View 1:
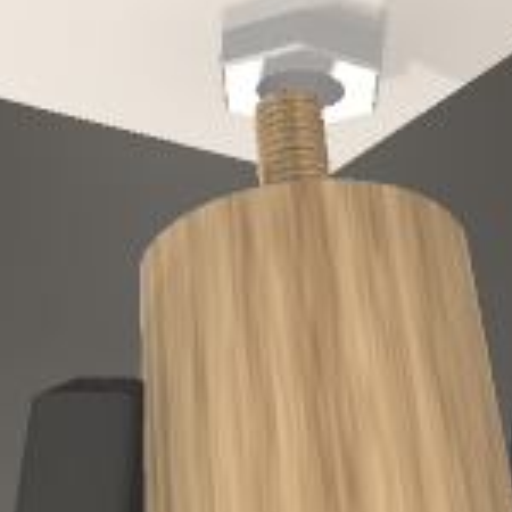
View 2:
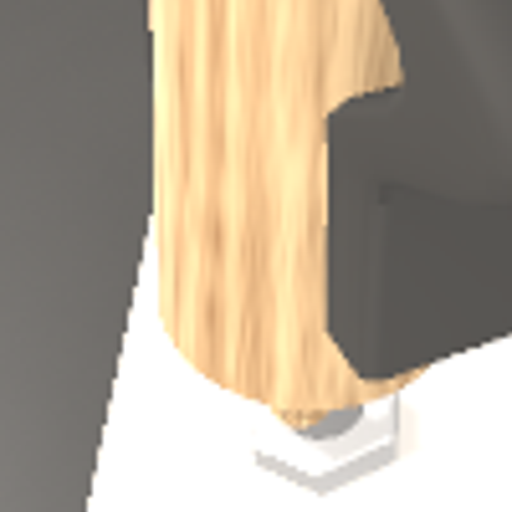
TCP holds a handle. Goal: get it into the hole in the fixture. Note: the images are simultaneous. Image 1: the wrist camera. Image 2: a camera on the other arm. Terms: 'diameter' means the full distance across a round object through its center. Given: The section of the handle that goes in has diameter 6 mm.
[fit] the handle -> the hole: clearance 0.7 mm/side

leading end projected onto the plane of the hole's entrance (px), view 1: (287, 101)
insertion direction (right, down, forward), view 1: [0.00, -0.89, 0.46]
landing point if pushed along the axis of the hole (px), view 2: (300, 408)
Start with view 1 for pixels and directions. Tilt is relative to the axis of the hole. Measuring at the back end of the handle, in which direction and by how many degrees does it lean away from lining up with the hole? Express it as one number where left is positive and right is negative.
-6°
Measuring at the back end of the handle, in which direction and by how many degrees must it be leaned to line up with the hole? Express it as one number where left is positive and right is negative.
+6°
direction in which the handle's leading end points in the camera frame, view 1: [-0.11, -0.80, 0.59]
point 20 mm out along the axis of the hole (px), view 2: (293, 259)
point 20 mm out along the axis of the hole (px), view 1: (296, 320)
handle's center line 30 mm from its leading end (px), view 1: (323, 445)
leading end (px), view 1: (287, 108)
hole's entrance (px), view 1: (300, 91)
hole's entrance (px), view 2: (323, 407)
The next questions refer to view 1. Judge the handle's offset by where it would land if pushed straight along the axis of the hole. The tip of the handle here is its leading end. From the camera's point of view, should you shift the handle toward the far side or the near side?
The near side
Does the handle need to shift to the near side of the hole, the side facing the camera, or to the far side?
near
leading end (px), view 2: (299, 403)
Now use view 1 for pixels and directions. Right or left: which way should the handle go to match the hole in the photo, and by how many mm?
Right, 1 mm
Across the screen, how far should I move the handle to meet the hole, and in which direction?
1 mm to the right
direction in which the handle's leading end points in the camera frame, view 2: [-0.18, 0.66, 0.73]
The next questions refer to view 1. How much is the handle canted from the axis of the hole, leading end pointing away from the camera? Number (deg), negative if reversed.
9
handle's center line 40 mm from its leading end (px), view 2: (328, 75)
